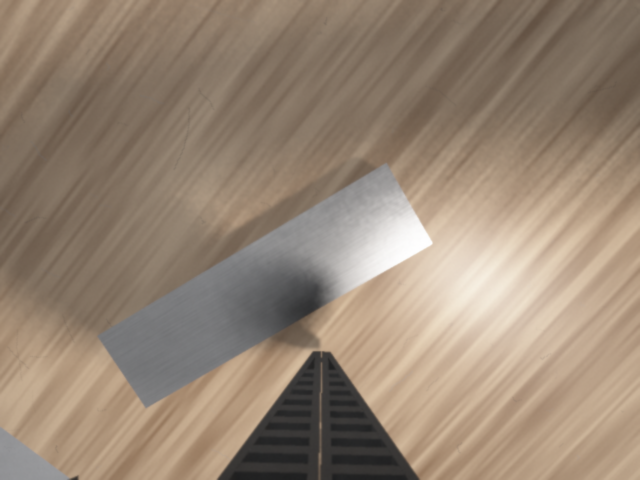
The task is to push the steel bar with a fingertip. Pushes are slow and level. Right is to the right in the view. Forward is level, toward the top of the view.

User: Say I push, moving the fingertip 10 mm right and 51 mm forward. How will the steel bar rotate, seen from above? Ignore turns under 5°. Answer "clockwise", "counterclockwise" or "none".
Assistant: counterclockwise

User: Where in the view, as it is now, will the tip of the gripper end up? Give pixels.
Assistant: (343, 247)

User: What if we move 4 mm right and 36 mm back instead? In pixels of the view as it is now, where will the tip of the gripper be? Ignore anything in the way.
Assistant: (329, 428)
